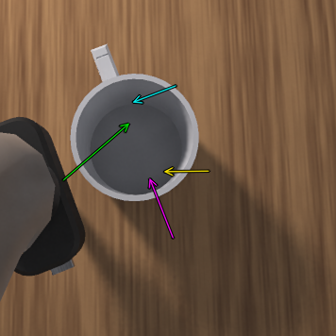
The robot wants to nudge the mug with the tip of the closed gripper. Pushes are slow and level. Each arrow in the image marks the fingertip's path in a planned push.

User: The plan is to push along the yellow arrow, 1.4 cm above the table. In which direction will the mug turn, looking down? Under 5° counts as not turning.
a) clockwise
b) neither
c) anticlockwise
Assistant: a

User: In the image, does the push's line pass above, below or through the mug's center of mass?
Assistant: Below it

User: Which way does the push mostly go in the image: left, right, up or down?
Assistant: left

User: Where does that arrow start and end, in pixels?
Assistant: From [208, 171] to [165, 171]
